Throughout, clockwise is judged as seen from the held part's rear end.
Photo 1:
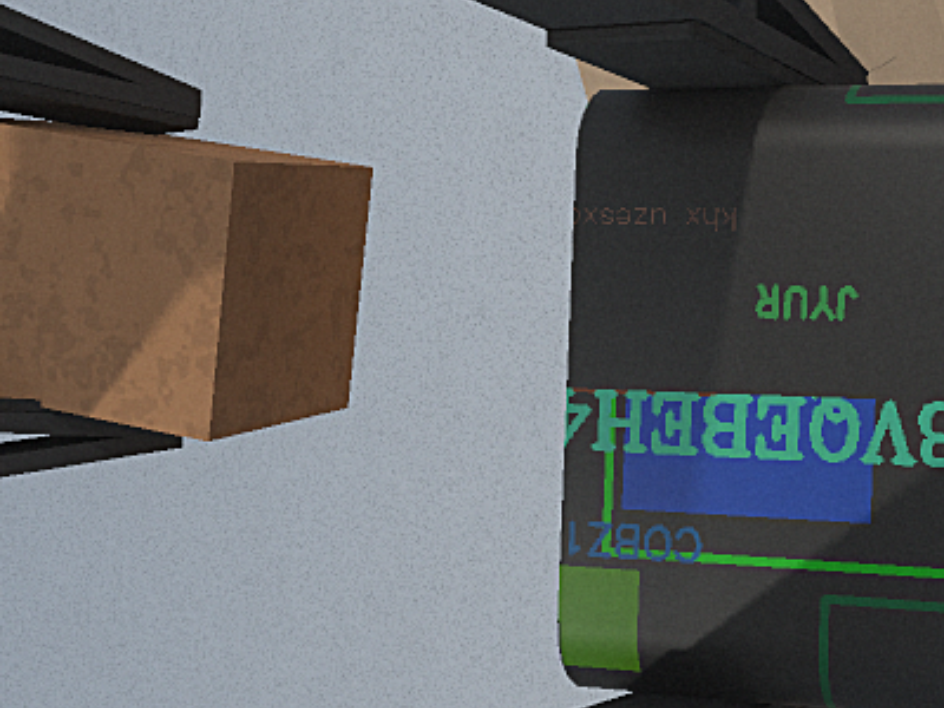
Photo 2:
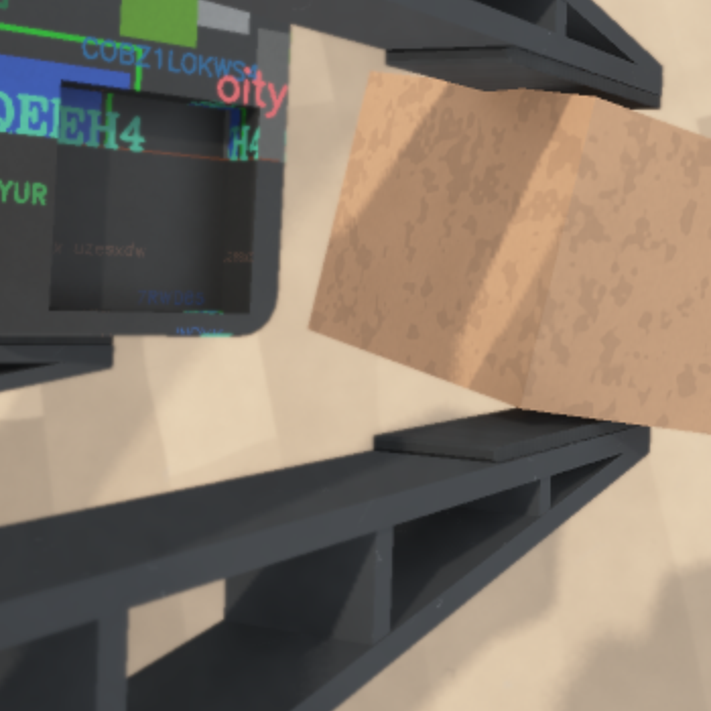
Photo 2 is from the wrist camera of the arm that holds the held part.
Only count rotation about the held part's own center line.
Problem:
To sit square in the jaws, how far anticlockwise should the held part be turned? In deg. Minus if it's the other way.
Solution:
9
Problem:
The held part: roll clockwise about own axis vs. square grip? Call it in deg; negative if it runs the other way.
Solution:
9
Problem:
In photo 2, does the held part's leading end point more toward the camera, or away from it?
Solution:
Away
